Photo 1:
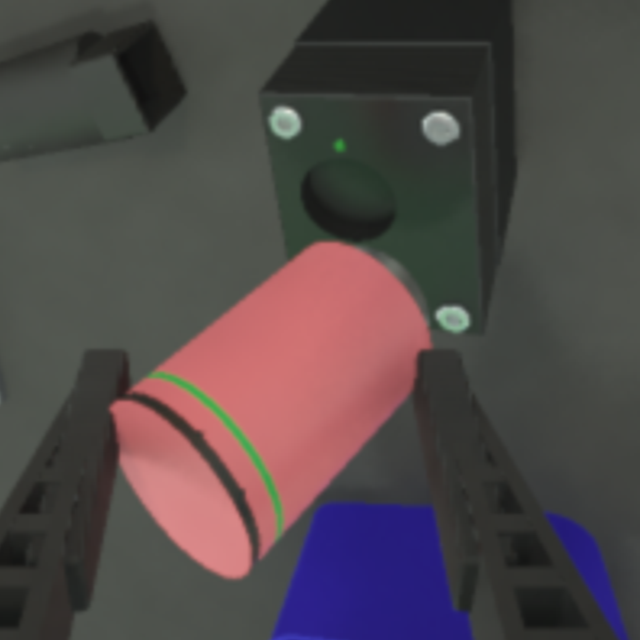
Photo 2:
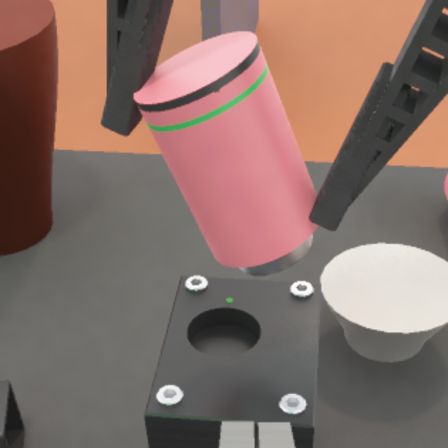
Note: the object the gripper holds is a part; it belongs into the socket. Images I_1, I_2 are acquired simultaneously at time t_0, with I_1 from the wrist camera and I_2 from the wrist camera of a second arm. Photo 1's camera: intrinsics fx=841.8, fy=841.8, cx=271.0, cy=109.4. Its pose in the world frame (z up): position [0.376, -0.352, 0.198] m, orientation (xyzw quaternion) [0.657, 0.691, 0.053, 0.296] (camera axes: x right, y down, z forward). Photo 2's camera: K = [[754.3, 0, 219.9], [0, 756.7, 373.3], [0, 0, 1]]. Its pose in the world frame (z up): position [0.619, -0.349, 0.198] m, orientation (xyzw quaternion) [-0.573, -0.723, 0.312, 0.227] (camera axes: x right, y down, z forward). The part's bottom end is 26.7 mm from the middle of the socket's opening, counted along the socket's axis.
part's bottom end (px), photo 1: (381, 294)
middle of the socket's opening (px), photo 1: (347, 200)
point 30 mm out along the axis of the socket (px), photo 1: (300, 298)
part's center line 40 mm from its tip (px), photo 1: (213, 452)
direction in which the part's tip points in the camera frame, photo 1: [0.66, -0.41, 0.63]
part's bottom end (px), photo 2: (275, 251)
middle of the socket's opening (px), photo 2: (223, 331)
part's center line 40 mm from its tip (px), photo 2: (208, 99)
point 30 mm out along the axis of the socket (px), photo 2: (220, 237)
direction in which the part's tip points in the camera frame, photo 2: [0.40, 0.69, 0.60]
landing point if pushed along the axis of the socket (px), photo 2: (273, 334)
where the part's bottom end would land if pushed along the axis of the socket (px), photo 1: (413, 206)
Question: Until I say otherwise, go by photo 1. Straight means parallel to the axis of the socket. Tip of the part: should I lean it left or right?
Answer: Left.
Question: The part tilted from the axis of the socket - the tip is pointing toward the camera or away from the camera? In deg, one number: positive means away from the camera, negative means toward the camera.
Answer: -8
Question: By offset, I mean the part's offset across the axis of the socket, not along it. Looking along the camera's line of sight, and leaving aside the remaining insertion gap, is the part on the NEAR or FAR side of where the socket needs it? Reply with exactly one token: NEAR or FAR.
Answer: NEAR
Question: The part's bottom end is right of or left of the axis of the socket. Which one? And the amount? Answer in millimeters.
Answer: right, 12.2 mm
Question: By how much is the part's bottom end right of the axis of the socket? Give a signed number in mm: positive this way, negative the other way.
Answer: +12.2
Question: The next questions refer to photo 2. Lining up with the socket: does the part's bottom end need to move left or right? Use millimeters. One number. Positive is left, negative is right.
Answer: +13.2
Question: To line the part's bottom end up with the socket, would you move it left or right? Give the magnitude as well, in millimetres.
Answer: left, 13.2 mm
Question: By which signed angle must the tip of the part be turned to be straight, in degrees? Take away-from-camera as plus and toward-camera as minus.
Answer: +3°
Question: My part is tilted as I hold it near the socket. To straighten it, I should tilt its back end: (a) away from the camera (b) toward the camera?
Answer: b
